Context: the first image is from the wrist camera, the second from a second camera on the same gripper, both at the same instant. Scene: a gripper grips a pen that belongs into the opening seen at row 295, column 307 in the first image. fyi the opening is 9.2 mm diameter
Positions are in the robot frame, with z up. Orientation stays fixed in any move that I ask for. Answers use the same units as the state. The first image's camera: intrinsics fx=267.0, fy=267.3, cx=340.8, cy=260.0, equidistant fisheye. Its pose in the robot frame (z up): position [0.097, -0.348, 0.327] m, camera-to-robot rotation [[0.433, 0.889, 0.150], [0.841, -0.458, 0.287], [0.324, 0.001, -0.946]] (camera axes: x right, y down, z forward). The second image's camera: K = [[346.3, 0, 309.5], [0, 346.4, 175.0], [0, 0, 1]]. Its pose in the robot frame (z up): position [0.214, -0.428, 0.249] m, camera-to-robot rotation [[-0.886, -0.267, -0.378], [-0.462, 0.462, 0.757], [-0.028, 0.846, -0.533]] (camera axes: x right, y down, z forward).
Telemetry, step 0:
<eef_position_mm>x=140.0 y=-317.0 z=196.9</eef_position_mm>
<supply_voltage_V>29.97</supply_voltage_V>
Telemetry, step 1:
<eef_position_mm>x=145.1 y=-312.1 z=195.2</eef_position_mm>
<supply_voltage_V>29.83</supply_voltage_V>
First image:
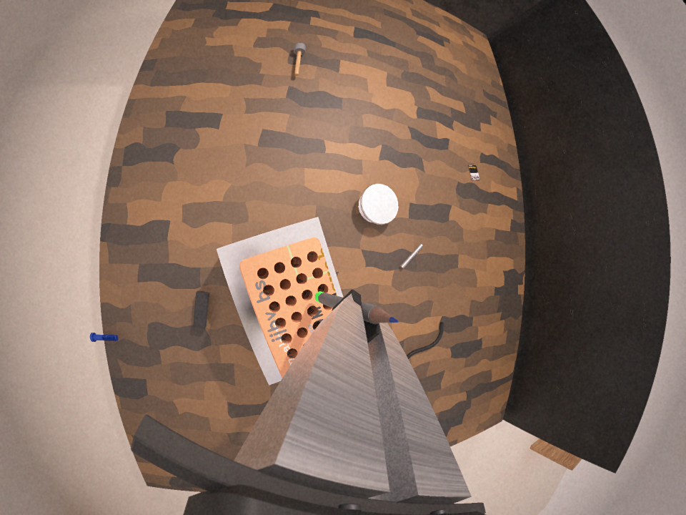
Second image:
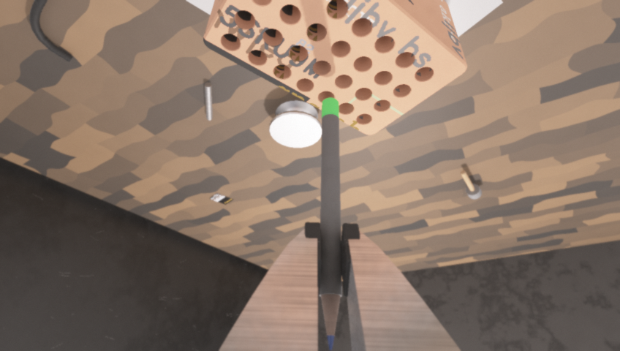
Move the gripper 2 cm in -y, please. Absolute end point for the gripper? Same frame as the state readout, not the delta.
x=145.1 y=-332.1 z=195.2
